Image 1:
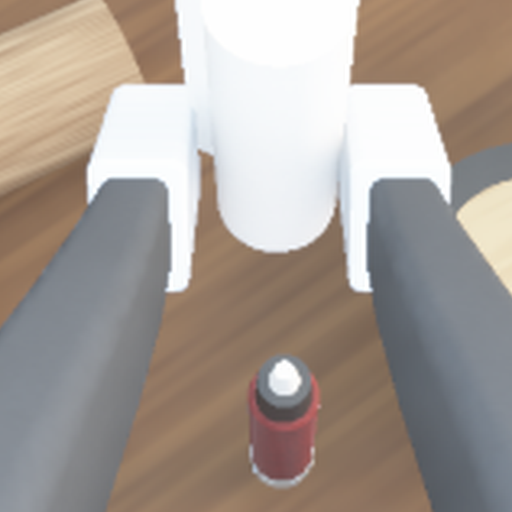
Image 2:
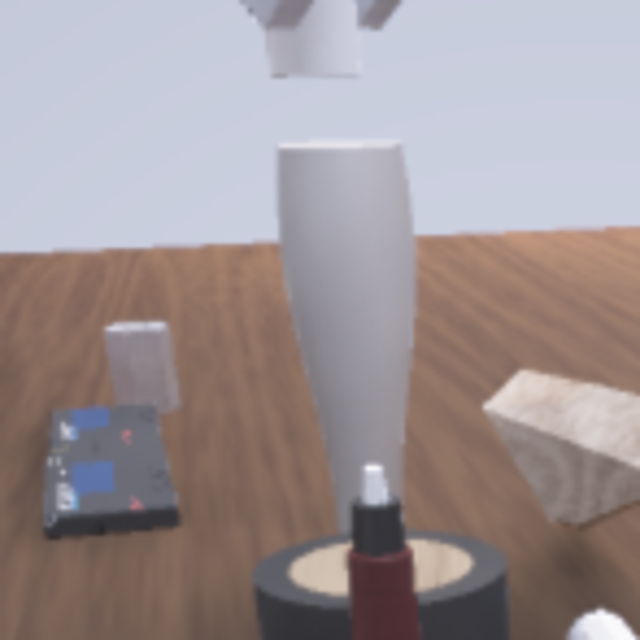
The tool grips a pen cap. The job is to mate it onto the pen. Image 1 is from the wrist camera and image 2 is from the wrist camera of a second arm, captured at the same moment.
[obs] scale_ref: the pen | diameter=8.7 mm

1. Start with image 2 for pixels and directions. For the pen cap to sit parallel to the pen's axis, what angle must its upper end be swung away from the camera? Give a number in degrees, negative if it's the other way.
0

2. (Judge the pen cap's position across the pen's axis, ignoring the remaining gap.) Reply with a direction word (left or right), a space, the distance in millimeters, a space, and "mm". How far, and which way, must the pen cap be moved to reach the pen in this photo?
right 3.5 mm

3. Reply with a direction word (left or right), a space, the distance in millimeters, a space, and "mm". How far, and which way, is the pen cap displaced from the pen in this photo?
left 3.5 mm
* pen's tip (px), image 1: x=284, y=370
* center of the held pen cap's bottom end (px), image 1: x=276, y=197
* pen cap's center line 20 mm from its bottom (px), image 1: x=277, y=112
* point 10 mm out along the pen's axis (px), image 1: x=285, y=349
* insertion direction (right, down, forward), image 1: [0.00, 0.43, 0.90]
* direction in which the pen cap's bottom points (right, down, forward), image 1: [0.00, 0.43, 0.90]
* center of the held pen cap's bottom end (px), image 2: x=315, y=76
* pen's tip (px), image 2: x=372, y=468
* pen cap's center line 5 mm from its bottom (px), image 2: x=311, y=35
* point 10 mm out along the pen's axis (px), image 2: x=367, y=402
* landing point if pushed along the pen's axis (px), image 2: x=349, y=468
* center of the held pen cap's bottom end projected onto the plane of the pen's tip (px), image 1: x=274, y=348
